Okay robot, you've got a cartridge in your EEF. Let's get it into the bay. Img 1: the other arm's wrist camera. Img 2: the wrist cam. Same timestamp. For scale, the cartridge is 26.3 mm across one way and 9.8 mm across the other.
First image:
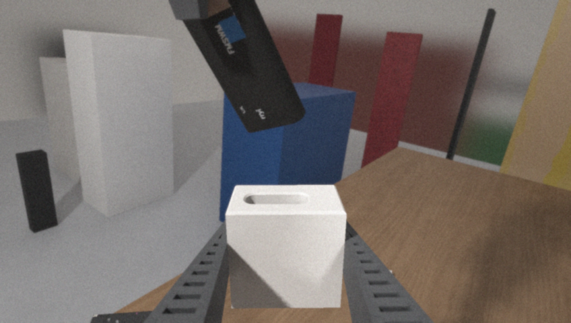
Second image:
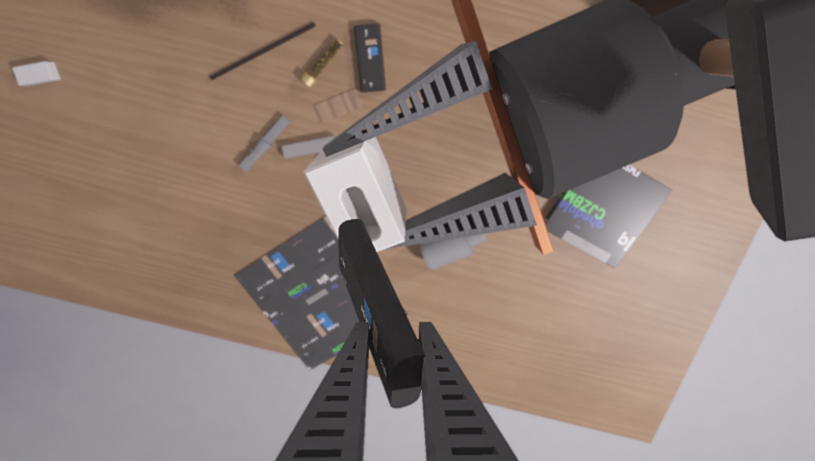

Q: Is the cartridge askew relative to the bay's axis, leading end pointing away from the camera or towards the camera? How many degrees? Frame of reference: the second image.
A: Towards, 11 degrees
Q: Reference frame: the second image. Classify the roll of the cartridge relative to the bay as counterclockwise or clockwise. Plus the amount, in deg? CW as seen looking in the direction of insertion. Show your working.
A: Across its leading end, its midline runs from [338, 247] to [363, 243]
Matched to the bay, that would run from [339, 251] to [362, 239]
So it's rolled about 24° clockwise
Answer: Clockwise, 24 degrees
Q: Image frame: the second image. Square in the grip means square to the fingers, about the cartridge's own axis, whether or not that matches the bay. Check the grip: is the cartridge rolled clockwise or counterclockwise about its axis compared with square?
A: Clockwise
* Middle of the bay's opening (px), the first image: [276, 197]
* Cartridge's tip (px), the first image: [275, 121]
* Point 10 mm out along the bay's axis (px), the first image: [276, 176]
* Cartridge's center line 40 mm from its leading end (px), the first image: [224, 24]
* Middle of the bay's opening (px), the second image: [360, 214]
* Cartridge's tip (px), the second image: [350, 245]
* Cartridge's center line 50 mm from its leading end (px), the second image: [393, 348]
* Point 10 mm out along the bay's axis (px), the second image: [357, 223]
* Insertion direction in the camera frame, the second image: [0.02, -0.38, 0.92]
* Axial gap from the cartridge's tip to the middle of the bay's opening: 33.1 mm
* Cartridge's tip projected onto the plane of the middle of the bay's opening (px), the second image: [360, 215]
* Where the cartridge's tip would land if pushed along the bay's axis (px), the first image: [276, 197]
